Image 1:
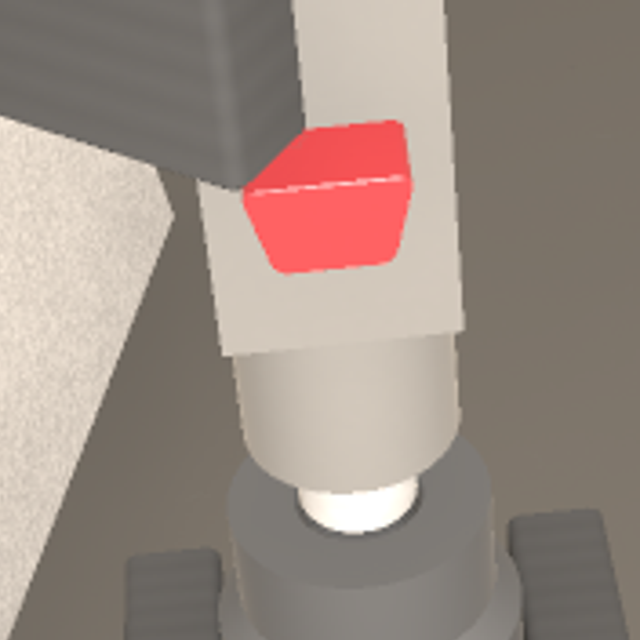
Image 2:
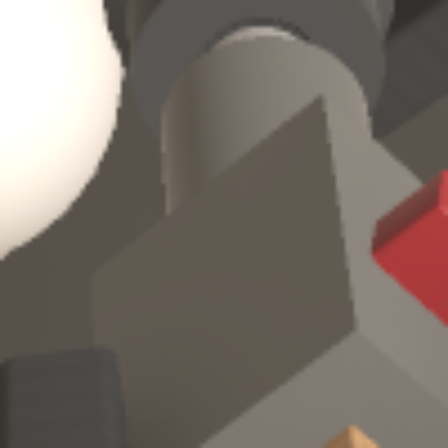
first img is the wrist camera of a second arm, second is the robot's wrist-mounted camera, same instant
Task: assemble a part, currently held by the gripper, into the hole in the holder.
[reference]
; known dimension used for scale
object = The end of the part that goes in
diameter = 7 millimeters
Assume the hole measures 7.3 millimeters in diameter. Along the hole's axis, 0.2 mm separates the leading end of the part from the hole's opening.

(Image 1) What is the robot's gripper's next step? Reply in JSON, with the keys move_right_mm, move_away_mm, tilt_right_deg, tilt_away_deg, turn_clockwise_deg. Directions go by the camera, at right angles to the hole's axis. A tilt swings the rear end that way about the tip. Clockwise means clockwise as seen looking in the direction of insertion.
{"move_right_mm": 0.0, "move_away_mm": 0.0, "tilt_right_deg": 0, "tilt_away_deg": 0, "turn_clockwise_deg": 0}
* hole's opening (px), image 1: (358, 495)
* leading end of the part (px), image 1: (358, 493)
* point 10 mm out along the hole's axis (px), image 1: (345, 365)
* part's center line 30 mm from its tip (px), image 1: (314, 63)
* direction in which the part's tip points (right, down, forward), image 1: [0.08, 0.71, 0.70]
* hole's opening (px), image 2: (258, 71)
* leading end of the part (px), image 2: (258, 72)
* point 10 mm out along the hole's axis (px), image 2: (268, 162)
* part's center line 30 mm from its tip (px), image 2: (293, 371)
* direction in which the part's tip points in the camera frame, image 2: [-0.05, -0.62, 0.78]
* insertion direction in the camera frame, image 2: [-0.05, -0.62, 0.78]
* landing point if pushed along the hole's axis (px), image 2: (258, 71)
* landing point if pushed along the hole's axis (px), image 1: (358, 495)
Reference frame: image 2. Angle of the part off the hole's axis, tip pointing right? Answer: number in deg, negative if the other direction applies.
0.0
